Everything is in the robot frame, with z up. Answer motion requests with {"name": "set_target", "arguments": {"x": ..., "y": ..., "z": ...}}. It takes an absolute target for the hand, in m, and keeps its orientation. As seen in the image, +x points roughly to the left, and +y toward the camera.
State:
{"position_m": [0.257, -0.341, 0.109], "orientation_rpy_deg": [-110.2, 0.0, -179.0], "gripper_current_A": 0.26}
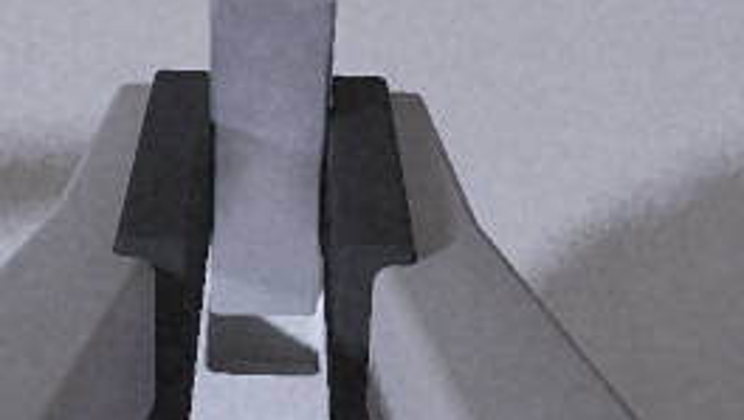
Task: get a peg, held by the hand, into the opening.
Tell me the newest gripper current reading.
0.26 A

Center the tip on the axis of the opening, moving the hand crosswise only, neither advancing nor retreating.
{"name": "set_target", "arguments": {"x": 0.257, "y": -0.341, "z": 0.109}}
